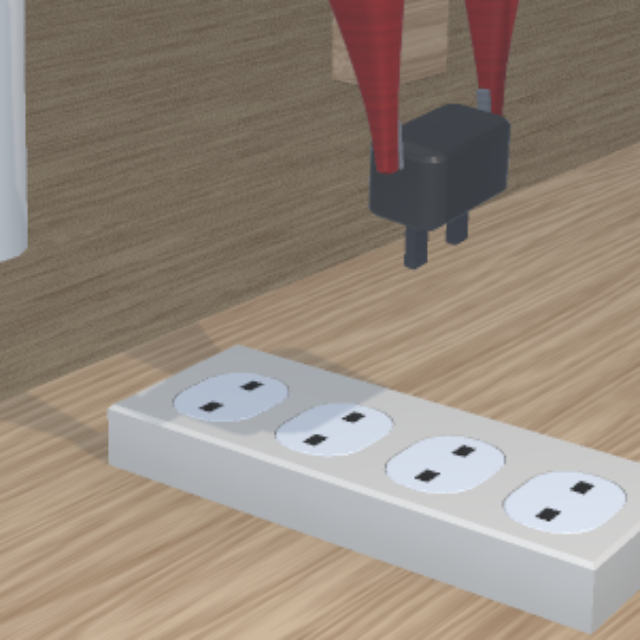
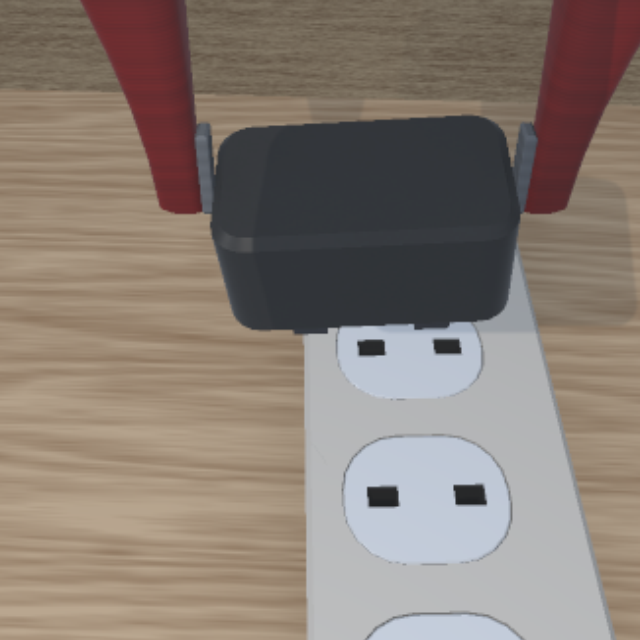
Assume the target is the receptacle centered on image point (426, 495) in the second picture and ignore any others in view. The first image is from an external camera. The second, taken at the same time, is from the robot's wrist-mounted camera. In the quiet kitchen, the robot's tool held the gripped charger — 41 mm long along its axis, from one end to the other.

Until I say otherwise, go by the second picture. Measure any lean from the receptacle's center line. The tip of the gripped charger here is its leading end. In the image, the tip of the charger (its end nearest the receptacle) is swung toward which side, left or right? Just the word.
right
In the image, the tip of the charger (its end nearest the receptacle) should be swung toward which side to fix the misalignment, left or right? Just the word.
left
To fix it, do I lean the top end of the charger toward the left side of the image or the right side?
Right side
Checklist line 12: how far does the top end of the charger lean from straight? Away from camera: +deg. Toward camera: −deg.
-5°
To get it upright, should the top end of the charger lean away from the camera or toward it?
away
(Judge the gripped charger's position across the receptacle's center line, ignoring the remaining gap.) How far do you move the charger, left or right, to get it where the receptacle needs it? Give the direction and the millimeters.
16 mm right
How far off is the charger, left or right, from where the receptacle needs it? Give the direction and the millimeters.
16 mm left
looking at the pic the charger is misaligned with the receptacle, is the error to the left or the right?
to the left
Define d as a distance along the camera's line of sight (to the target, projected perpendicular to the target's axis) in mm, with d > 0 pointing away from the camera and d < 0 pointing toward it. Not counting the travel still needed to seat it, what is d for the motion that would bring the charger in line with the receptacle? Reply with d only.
9
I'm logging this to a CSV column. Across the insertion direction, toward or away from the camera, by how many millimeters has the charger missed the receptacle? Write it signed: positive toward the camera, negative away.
9
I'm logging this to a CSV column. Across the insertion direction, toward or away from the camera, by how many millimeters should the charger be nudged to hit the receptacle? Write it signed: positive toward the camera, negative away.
-9
